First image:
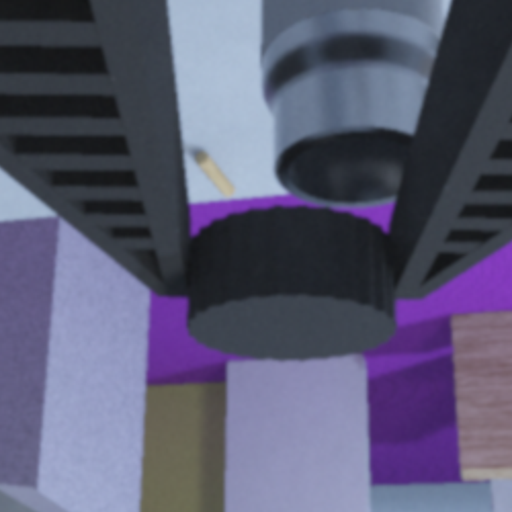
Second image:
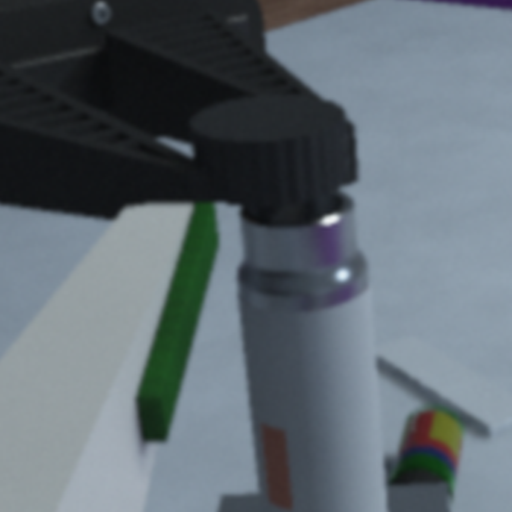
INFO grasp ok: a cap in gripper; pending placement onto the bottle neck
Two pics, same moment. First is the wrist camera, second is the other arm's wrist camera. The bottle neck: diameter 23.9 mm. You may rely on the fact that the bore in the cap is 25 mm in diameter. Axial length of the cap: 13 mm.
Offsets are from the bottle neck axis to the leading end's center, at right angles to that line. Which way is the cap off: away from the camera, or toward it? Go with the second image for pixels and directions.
toward

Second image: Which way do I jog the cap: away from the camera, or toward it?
away

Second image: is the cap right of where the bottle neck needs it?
no

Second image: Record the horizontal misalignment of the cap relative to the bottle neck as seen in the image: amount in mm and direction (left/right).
4.2 mm left

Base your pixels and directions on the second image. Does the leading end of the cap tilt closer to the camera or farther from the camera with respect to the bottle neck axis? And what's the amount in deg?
farther, 1°

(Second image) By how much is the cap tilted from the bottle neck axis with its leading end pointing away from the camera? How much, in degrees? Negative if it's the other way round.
1
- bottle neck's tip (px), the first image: (355, 172)
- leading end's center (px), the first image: (291, 249)
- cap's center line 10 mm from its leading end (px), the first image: (291, 313)
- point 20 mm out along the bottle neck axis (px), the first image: (359, 301)
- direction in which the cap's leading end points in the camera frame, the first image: [0.01, -0.95, 0.31]
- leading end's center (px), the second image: (273, 179)
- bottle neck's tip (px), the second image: (296, 205)
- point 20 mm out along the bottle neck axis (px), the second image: (288, 111)
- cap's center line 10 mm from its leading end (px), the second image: (269, 131)
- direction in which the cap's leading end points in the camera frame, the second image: [0.03, 0.93, 0.37]
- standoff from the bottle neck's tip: 9.4 mm
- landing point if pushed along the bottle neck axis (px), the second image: (277, 224)
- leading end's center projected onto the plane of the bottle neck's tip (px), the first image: (290, 192)

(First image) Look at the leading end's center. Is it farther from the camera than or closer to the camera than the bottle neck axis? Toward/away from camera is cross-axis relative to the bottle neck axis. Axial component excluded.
farther
